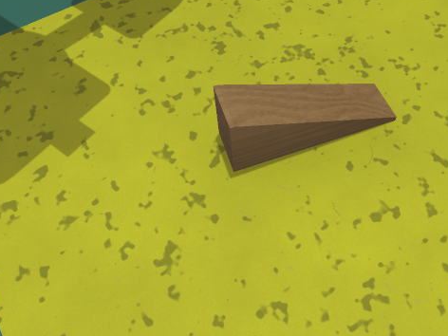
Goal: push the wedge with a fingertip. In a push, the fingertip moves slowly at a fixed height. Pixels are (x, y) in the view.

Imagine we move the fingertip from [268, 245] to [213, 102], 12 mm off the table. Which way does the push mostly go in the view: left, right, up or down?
up

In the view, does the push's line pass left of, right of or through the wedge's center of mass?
Left of it

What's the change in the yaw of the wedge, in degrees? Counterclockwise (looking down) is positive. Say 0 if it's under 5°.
-53
